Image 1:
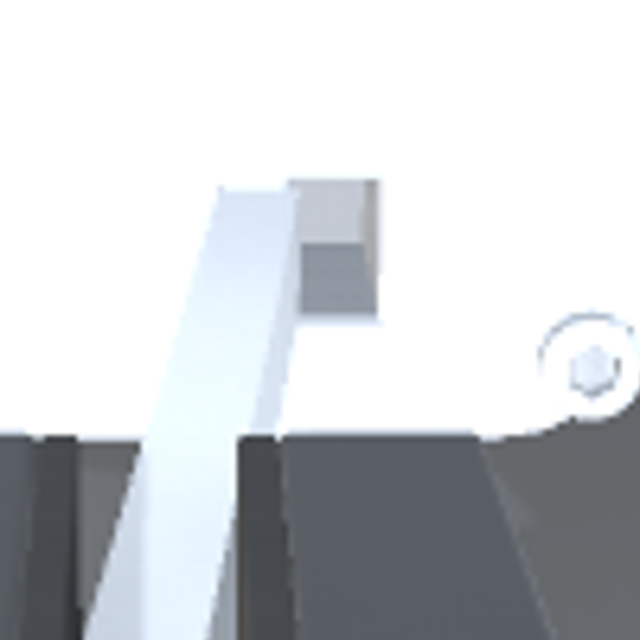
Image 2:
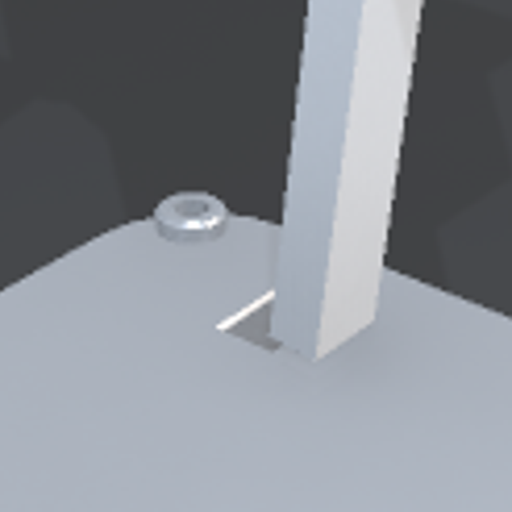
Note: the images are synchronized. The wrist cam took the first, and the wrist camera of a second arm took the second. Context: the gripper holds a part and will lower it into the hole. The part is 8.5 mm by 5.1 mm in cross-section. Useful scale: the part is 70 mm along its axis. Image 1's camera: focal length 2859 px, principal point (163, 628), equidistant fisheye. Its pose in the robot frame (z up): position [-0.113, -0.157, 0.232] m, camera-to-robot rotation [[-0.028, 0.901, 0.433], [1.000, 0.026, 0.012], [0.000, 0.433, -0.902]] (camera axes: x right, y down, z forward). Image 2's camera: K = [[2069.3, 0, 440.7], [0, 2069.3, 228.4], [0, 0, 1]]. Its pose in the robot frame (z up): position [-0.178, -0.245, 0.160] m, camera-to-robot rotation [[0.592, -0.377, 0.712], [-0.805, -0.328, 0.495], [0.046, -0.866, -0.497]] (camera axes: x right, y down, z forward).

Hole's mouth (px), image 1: (335, 251)
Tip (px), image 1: (259, 251)
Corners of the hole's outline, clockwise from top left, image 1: (291, 182), (382, 182), (378, 319), (289, 319)
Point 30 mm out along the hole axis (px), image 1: (367, 426)
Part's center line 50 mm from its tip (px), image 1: (177, 593)
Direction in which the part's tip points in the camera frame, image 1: [0.11, -0.44, 0.89]
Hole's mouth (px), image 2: (279, 316)
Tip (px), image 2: (321, 330)
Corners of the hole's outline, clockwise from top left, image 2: (222, 326), (286, 285), (335, 305), (272, 348)
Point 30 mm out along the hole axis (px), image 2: (282, 7)
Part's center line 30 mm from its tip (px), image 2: (362, 29)
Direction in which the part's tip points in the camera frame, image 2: [-0.14, 0.83, 0.54]
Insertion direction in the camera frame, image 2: [-0.05, 0.87, 0.50]
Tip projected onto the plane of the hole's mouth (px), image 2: (321, 335)
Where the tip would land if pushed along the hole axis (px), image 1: (259, 249)
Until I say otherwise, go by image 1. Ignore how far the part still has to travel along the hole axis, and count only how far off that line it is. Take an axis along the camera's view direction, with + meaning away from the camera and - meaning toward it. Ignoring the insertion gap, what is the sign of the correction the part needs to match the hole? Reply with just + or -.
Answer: +
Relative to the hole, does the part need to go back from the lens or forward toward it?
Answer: Back from the lens, 0.8 mm.
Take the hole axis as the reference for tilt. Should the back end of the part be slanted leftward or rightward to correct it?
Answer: It should be slanted rightward.
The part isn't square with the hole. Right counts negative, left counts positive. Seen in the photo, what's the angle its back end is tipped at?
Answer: 6°
